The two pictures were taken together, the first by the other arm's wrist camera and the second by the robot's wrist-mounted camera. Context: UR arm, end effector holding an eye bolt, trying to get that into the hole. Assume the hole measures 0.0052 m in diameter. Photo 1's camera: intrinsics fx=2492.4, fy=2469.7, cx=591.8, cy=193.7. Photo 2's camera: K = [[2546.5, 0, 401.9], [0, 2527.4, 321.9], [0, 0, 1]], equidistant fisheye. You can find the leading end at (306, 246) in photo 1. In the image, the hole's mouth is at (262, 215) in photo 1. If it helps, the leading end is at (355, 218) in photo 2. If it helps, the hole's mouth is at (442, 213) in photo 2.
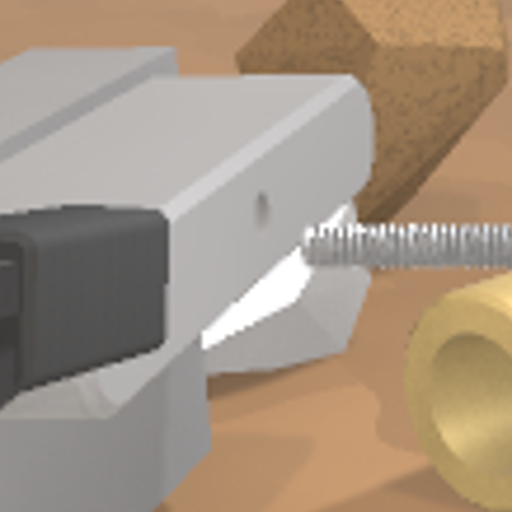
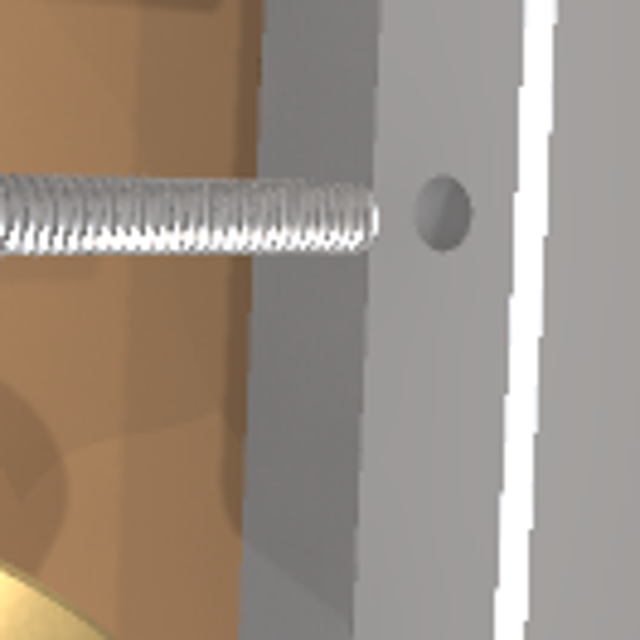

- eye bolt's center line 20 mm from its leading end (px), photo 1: (484, 246)
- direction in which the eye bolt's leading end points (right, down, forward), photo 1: [-0.98, 0.01, 0.18]
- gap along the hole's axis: 4.6 mm

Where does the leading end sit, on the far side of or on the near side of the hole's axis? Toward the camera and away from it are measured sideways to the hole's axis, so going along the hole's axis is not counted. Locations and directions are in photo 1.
far side

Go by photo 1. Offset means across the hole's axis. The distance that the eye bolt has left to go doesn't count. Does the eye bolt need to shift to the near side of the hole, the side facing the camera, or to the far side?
near
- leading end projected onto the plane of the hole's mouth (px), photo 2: (401, 219)
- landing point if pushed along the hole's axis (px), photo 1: (266, 246)

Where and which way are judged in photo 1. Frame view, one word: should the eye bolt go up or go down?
up

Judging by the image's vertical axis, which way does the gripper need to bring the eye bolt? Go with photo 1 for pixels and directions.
Up
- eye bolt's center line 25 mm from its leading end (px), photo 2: (70, 215)

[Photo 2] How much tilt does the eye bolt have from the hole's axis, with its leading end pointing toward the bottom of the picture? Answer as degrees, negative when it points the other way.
0

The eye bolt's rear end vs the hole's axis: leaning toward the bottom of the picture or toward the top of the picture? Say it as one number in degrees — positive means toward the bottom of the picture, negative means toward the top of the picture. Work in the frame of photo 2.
0
